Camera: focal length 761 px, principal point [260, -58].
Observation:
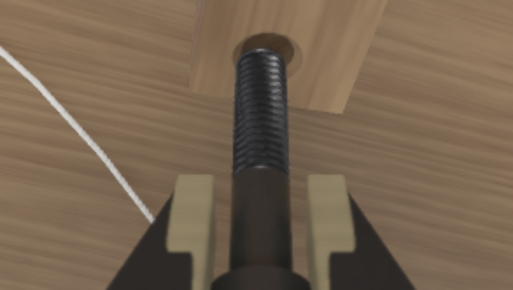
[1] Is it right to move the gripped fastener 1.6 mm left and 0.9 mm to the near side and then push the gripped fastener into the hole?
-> Not yet. That move goes the wrong way. Move the gripped fastener 1.6 mm right and 0.9 mm to the near side. Then guide it straight in.
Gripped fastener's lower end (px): [260, 64]
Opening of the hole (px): [267, 58]
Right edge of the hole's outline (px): [294, 58]
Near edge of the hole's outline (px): [267, 38]
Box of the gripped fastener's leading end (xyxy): [236, 47, 285, 82]
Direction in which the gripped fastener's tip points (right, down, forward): [0.00, -0.59, 0.81]
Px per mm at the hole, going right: 4.3
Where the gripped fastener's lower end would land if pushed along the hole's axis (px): [260, 61]
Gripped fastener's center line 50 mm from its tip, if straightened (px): [260, 262]
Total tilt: 0°
